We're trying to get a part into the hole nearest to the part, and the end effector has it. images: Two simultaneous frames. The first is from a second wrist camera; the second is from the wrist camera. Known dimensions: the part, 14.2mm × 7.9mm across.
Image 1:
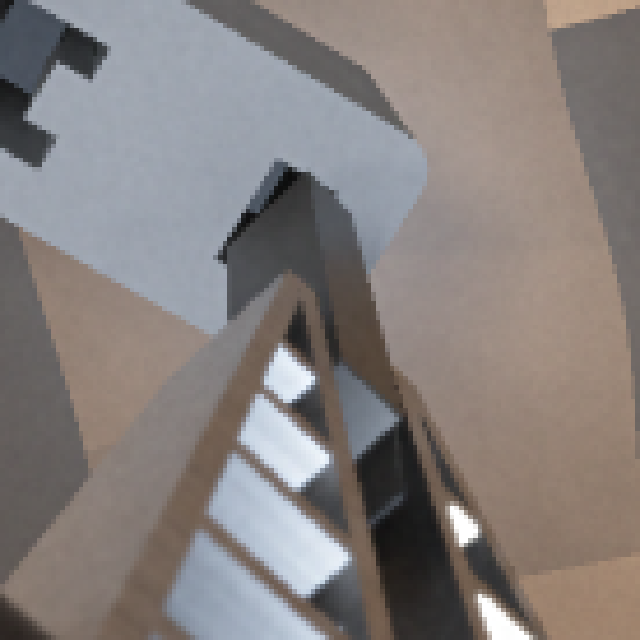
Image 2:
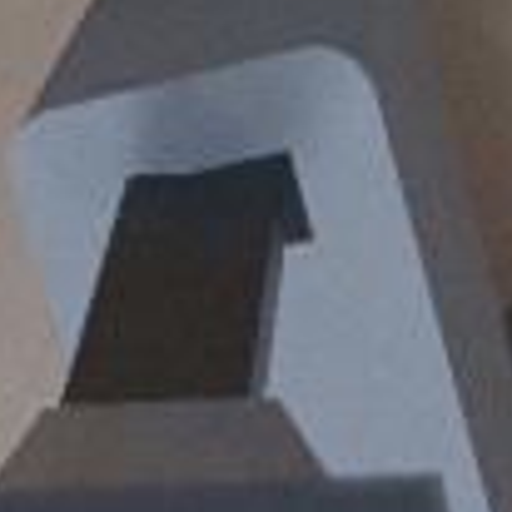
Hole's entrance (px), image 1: [276, 226]
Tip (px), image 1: [289, 228]
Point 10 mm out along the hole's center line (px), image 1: [281, 246]
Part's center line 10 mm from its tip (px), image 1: [291, 249]
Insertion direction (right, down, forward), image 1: [-0.03, -0.24, 0.97]
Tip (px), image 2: [206, 212]
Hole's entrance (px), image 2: [222, 213]
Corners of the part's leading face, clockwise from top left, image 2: [127, 173], [281, 171], [284, 250], [132, 252]
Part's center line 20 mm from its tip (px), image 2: [187, 300]
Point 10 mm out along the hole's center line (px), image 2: [210, 252]
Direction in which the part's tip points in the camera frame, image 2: [0.14, -0.40, 0.90]
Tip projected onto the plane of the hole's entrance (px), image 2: [209, 204]
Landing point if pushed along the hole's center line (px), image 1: [288, 224]

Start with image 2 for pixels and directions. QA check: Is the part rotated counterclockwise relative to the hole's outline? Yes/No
No

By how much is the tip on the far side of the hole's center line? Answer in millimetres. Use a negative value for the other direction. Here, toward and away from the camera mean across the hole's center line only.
0

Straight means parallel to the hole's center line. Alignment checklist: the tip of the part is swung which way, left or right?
left

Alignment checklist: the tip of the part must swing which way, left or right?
right

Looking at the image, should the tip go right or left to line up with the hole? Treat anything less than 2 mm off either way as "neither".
neither

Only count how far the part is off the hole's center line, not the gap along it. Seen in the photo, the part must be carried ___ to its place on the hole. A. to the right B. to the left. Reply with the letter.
A
